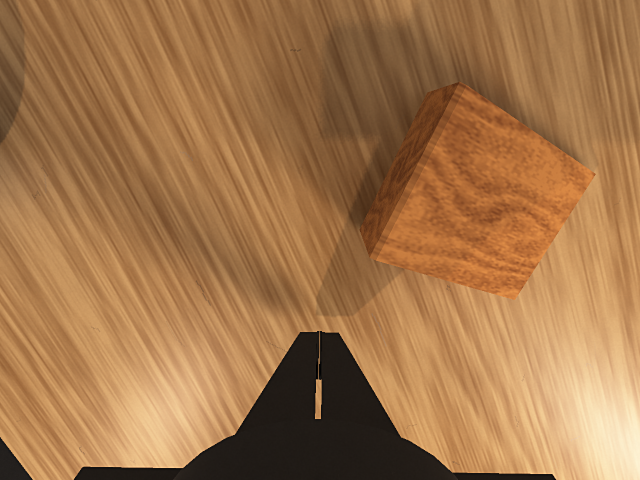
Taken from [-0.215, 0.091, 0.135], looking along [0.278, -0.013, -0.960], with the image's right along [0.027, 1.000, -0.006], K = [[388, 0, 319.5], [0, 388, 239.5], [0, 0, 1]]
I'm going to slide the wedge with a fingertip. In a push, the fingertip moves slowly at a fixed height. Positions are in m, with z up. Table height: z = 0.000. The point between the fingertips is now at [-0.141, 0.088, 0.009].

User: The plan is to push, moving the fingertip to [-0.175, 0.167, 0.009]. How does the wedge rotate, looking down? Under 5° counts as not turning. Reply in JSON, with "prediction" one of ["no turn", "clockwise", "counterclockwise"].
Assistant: {"prediction": "counterclockwise"}
